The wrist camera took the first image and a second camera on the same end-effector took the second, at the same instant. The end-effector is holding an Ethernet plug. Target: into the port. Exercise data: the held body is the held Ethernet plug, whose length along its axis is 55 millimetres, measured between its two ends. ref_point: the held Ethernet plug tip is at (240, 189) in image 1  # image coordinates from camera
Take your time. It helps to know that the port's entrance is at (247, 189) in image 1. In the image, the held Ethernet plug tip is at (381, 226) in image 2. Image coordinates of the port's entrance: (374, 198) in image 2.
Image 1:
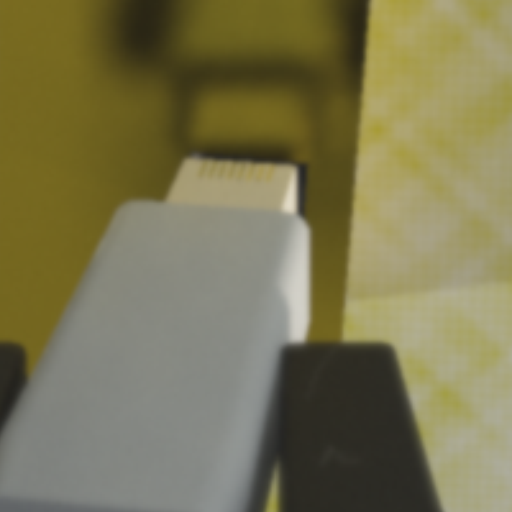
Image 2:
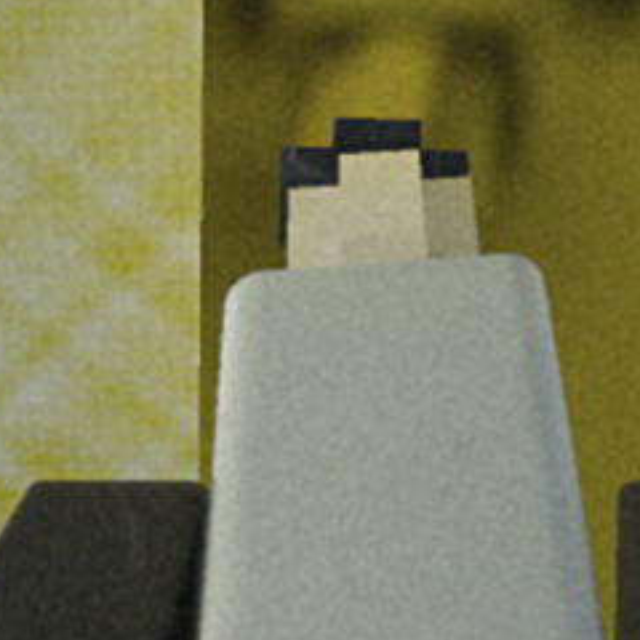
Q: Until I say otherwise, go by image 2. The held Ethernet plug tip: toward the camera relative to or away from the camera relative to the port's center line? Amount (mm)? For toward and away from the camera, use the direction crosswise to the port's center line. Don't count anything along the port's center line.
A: Away, 0.9 mm

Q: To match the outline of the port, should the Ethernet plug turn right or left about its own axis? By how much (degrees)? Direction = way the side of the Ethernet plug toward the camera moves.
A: Right, 3.6°

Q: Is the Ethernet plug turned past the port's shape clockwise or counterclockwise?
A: counterclockwise

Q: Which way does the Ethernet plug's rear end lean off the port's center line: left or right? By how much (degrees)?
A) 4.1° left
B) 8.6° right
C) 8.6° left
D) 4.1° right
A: D

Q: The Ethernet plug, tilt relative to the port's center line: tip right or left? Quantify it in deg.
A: Left, 4.1°

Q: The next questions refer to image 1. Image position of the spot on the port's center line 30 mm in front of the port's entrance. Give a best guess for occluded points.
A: (212, 363)

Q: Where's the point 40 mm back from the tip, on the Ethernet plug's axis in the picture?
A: (149, 440)

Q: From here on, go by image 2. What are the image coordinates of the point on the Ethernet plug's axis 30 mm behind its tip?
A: (396, 521)

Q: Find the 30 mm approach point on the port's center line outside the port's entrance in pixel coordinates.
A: (347, 481)

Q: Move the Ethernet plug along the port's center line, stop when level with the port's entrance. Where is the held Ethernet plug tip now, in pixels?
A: (383, 211)

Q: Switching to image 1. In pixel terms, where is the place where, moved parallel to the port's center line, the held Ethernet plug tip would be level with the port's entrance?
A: (242, 180)

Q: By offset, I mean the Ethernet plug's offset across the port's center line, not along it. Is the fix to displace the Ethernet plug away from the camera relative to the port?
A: Yes

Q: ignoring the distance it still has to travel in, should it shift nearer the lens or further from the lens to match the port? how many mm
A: further from the lens, 0.8 mm
